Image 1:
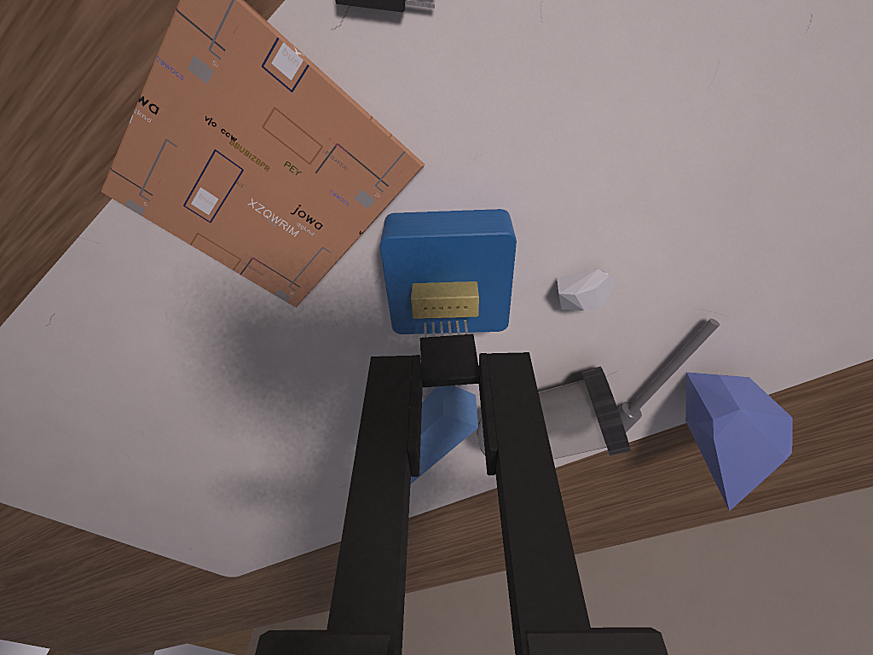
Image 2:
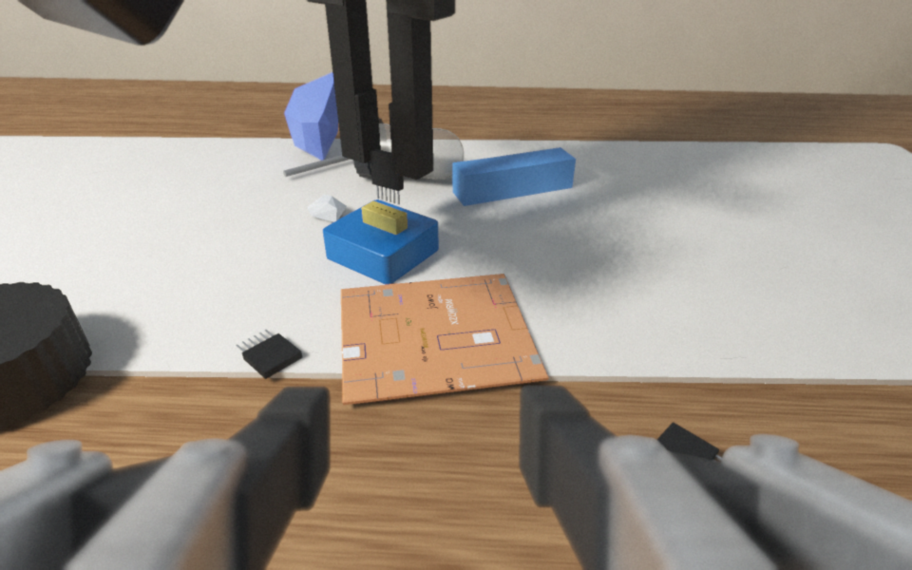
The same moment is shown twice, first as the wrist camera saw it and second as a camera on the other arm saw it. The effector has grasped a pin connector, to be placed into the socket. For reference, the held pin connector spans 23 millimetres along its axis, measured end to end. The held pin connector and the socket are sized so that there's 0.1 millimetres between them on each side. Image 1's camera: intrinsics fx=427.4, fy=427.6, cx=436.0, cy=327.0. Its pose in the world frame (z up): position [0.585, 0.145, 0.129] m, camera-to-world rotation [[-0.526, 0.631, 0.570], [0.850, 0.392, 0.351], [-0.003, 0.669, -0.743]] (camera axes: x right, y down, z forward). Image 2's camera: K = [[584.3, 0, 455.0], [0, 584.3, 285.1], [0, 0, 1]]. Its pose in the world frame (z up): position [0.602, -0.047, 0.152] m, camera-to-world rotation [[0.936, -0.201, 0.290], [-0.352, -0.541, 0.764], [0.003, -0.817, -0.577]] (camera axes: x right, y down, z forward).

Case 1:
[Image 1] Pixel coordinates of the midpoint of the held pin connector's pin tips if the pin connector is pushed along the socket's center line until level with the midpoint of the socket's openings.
[444, 316]

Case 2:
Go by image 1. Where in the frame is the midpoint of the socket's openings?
[445, 308]

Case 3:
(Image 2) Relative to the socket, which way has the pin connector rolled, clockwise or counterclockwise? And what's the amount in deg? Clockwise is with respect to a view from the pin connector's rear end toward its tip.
0°

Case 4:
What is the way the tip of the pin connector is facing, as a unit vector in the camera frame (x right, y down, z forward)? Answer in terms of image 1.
[-0.06, -0.74, 0.68]

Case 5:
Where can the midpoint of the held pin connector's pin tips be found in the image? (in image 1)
[445, 322]

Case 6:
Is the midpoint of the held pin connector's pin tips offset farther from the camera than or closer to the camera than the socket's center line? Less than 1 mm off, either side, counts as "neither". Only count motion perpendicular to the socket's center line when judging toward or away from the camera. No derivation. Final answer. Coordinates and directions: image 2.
farther

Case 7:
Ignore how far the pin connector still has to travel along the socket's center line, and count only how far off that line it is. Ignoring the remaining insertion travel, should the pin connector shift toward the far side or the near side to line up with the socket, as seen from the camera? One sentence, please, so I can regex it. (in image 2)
It should shift toward the near side.

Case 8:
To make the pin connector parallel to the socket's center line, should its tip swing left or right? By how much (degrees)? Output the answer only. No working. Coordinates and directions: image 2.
right, 1°

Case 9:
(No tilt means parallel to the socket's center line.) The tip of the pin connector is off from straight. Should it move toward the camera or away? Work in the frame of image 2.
away

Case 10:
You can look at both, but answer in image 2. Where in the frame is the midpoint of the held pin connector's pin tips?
[388, 201]

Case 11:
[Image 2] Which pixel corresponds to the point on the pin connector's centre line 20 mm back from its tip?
[386, 159]

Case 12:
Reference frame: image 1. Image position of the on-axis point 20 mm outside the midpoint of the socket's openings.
[446, 353]

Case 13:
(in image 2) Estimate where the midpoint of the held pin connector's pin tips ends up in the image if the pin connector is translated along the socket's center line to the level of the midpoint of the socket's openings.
[388, 207]

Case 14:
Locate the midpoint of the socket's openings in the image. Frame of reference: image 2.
[384, 209]

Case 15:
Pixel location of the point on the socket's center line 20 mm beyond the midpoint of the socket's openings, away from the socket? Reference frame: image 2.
[381, 169]

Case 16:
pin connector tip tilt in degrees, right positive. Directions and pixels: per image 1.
-3

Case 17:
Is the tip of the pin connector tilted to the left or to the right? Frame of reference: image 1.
The tip is tilted to the left.

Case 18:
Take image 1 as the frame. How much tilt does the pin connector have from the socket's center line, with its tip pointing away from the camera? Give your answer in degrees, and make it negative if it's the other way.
-6

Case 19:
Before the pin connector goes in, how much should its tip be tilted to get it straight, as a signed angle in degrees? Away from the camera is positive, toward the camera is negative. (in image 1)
+6°
